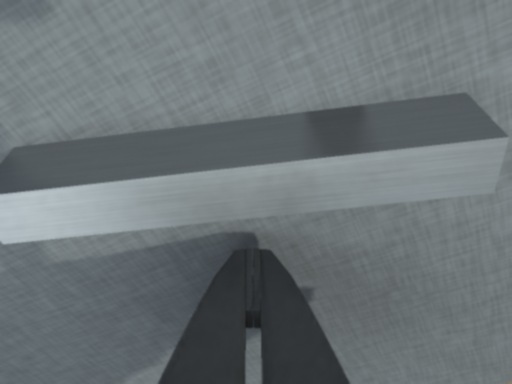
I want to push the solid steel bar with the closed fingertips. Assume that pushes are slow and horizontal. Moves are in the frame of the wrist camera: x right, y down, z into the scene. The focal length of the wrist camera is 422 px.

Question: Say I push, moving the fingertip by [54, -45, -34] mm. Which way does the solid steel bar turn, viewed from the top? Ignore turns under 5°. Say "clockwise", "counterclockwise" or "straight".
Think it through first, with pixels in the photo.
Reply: The push goes from [252, 257] to [441, 119].
In the photo, it goes mostly right.
The center of mass is at [234, 168]. Projected to the push's height, it's at [235, 164].
The push's line passes below the center of mass.
Pushing right, below the center of mass, turns it counterclockwise.
Answer: counterclockwise

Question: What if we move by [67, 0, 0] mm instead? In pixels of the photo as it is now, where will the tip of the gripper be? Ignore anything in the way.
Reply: [436, 257]

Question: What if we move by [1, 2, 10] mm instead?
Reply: [255, 257]

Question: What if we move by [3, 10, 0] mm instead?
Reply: [262, 283]

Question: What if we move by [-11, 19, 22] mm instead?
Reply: [227, 295]

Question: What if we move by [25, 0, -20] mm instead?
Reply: [331, 267]

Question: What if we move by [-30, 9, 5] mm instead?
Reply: [172, 278]
